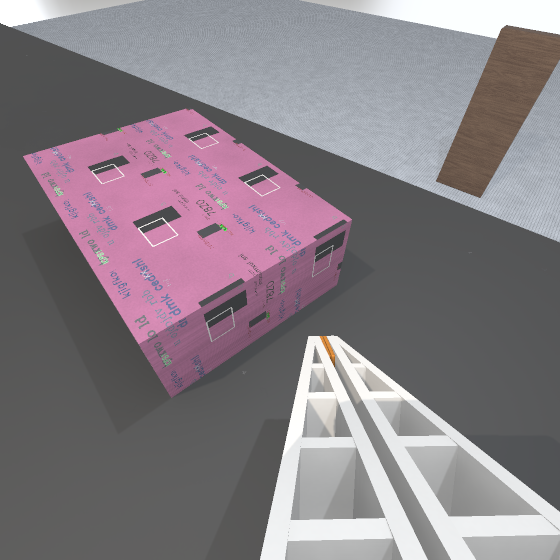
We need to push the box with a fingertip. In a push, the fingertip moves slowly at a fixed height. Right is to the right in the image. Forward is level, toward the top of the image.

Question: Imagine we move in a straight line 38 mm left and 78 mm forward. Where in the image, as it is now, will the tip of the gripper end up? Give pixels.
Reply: (235, 215)

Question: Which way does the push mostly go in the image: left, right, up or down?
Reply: up

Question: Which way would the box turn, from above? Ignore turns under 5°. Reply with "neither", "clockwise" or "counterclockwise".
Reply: counterclockwise

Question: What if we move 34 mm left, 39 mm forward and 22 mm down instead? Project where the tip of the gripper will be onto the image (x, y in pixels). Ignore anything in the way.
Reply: (240, 303)

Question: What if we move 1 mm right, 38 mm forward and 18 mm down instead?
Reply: (313, 301)
